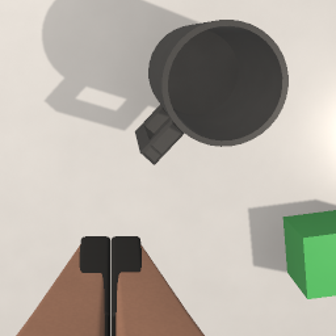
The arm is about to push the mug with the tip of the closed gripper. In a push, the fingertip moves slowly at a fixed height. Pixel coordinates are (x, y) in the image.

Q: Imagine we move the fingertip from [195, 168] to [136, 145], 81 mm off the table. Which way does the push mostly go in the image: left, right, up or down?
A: left

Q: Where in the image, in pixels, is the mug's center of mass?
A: [199, 83]

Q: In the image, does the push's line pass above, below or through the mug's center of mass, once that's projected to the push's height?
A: Below it

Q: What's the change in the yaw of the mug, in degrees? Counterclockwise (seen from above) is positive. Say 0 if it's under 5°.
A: -22
